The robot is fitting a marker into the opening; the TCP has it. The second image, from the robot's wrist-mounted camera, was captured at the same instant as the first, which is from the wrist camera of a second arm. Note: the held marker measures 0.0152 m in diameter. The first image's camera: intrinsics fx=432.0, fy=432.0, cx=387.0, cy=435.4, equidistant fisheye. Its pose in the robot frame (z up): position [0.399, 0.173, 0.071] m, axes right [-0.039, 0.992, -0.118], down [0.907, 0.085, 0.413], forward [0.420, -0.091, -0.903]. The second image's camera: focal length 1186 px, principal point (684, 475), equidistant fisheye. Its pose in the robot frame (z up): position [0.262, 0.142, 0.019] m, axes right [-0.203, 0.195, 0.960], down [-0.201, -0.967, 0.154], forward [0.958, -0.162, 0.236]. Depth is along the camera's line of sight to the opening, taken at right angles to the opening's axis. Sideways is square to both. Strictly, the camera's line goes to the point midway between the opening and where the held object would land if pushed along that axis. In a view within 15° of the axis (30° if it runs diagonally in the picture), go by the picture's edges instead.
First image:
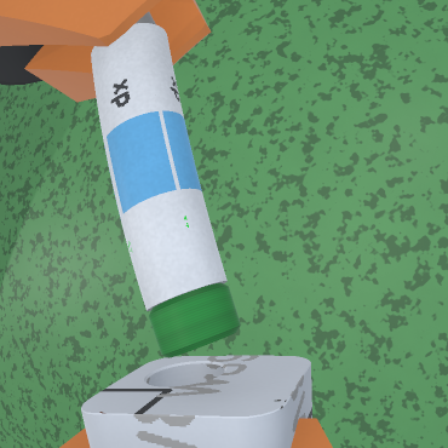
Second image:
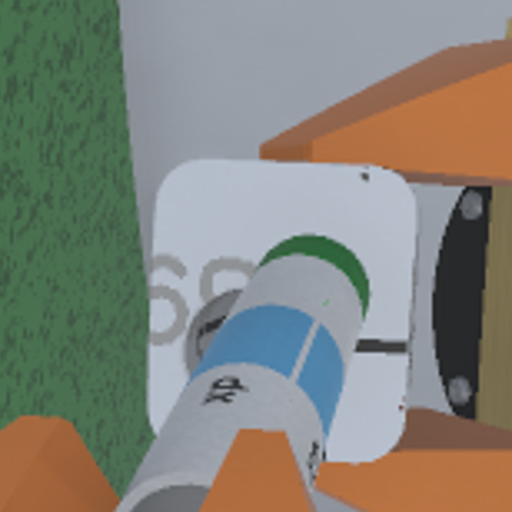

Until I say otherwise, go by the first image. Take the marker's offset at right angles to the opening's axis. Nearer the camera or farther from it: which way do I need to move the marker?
Farther from it.
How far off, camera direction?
12.9 mm too close to the camera.
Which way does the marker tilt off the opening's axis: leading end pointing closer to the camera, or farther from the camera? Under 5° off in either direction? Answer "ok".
Closer
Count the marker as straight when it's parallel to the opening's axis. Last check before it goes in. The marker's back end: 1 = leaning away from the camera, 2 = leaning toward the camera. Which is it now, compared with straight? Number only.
1
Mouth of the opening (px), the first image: (185, 372)
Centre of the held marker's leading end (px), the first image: (202, 344)
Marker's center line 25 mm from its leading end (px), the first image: (163, 213)
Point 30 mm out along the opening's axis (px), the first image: (175, 227)
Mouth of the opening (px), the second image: (244, 352)
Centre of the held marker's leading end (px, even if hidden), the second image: (312, 289)
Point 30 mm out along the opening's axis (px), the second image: (203, 379)
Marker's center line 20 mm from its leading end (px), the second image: (285, 348)
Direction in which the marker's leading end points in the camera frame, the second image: [-0.13, -0.47, 0.87]
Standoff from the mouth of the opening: 8.3 mm
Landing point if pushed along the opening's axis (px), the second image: (318, 286)
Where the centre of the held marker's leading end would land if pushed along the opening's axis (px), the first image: (207, 388)
